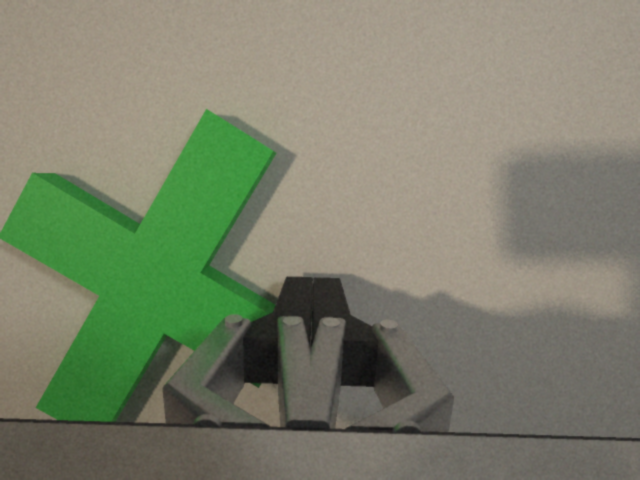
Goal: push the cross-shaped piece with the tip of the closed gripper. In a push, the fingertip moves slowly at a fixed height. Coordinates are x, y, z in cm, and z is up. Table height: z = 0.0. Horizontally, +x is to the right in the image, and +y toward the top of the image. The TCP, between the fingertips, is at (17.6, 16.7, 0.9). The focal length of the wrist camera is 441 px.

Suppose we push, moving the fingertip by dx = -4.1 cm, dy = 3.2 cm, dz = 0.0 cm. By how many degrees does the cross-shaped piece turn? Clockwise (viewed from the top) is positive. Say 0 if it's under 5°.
-22

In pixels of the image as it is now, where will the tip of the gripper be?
(189, 203)

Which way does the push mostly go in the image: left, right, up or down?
left

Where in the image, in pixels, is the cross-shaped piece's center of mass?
(156, 280)

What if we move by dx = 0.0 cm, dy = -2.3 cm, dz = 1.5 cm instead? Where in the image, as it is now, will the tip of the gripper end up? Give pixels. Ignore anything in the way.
(312, 379)
